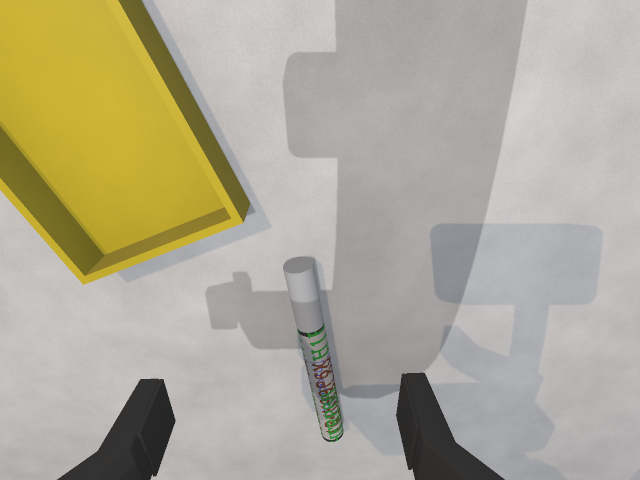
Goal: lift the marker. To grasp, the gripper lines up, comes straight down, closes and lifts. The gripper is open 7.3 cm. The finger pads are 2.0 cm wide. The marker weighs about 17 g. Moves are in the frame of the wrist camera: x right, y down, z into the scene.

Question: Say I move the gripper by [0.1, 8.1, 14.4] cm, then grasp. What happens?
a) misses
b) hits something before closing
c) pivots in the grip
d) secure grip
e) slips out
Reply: d

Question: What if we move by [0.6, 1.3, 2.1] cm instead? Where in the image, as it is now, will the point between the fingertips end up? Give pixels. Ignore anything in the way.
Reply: [304, 408]

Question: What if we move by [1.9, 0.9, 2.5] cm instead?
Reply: [339, 394]
